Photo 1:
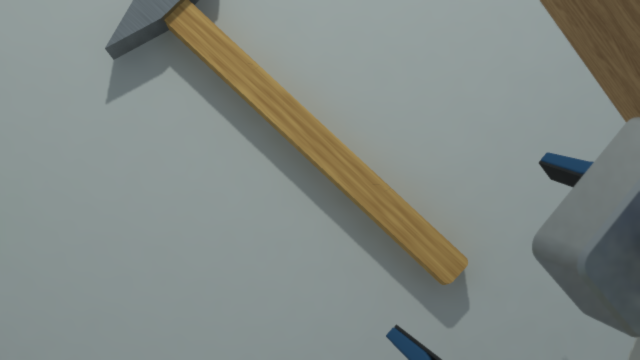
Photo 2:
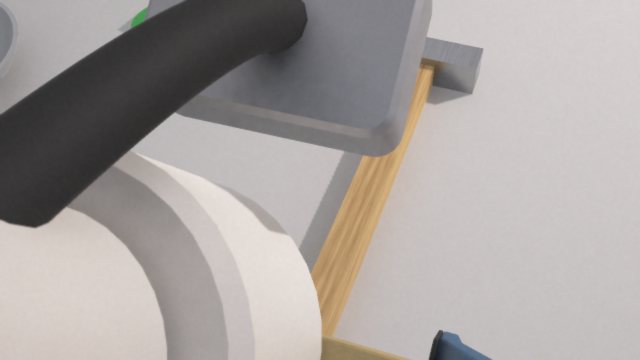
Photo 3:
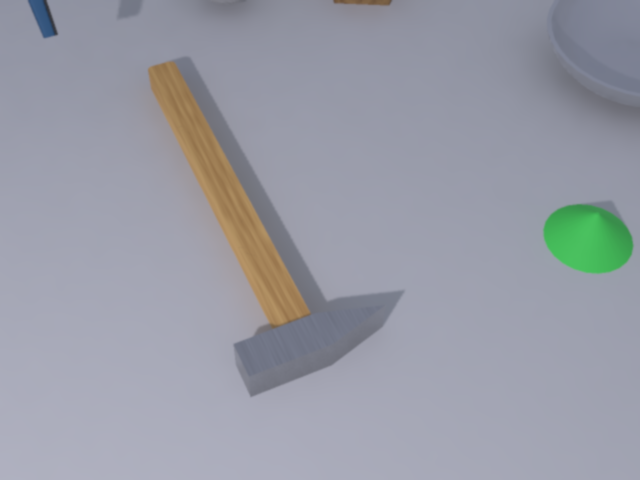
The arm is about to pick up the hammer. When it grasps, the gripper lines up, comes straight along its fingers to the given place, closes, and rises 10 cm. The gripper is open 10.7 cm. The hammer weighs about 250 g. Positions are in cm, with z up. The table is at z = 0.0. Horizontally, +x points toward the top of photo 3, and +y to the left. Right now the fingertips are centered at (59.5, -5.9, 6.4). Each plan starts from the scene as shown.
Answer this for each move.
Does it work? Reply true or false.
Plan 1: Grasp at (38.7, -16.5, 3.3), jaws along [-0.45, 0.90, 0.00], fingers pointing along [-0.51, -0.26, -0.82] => false
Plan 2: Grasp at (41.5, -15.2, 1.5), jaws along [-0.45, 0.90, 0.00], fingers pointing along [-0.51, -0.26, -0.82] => true
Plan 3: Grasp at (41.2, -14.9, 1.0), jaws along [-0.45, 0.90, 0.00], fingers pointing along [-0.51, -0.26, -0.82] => true
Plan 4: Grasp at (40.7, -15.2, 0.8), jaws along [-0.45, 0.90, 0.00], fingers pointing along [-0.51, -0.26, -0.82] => true
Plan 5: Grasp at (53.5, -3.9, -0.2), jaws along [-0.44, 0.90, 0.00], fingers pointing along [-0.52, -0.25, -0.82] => false
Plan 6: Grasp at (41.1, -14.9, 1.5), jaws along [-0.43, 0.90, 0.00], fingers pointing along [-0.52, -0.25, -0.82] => true
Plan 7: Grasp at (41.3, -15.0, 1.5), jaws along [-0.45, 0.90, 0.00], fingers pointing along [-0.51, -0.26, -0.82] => true
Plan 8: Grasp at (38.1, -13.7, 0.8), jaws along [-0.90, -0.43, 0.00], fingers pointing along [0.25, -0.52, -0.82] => true
